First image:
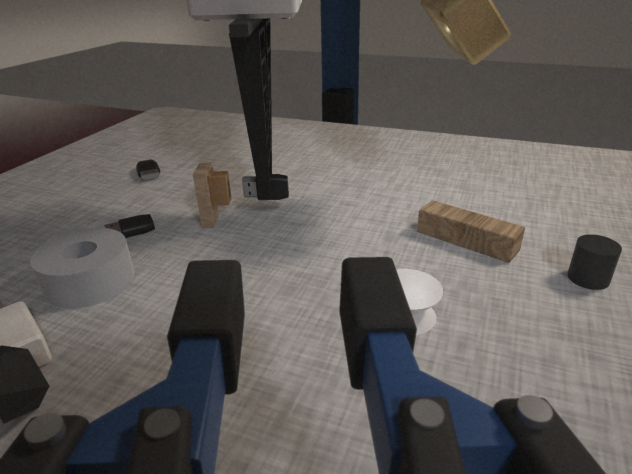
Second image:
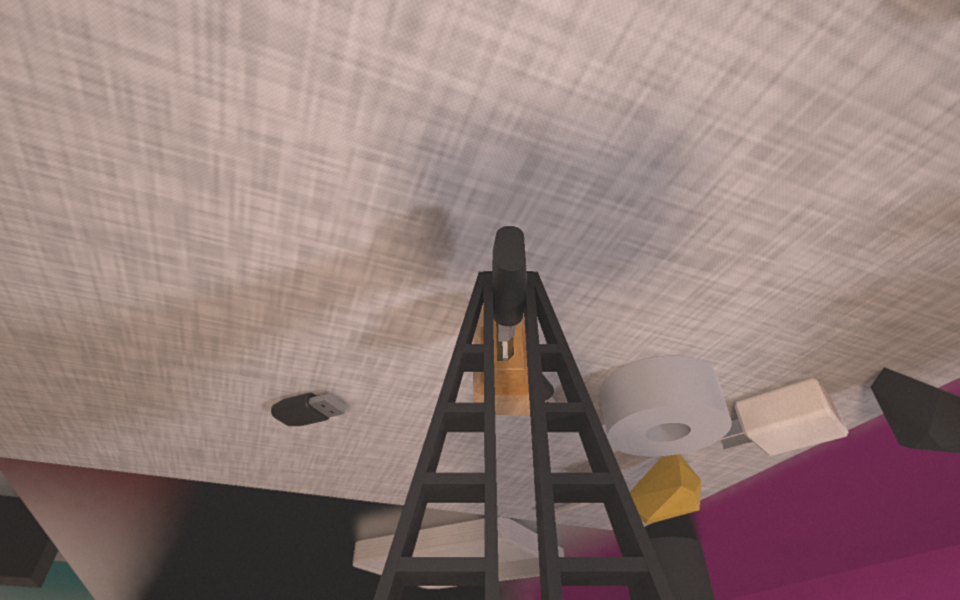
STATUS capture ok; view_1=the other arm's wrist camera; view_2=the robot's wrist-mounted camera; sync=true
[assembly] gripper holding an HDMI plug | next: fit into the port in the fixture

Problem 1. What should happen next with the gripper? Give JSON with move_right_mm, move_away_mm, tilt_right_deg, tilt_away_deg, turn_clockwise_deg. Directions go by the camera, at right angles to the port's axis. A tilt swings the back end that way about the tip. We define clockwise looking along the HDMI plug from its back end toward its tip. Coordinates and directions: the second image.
{"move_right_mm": 0.1, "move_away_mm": 0.1, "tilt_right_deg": 0, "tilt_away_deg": 0, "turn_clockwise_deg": 0}
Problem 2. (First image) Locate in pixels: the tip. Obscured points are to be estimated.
(243, 187)
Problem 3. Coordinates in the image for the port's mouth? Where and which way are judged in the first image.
(228, 188)
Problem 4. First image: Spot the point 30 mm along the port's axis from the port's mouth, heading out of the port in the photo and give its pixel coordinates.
(274, 187)
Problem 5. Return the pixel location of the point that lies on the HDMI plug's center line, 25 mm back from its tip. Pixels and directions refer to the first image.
(281, 186)
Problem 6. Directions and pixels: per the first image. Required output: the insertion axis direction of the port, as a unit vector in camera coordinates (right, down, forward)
[-1.00, 0.02, 0.02]
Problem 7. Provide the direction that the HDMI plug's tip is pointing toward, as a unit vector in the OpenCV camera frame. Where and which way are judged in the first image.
[-1.00, 0.02, 0.02]
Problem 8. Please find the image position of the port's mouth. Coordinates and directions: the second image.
(505, 340)
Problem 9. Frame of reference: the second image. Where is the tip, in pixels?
(505, 321)
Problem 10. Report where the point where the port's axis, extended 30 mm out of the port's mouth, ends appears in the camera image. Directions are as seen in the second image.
(508, 271)
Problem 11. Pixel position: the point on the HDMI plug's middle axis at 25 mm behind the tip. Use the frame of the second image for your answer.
(509, 259)
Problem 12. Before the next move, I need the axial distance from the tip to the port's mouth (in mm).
9.5 mm
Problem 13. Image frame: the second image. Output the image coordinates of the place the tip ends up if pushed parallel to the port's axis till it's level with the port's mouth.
(504, 340)
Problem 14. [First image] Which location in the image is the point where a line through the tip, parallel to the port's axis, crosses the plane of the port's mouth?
(228, 187)
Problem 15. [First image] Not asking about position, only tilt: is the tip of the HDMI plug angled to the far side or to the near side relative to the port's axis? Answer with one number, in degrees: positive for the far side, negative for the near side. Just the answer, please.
0
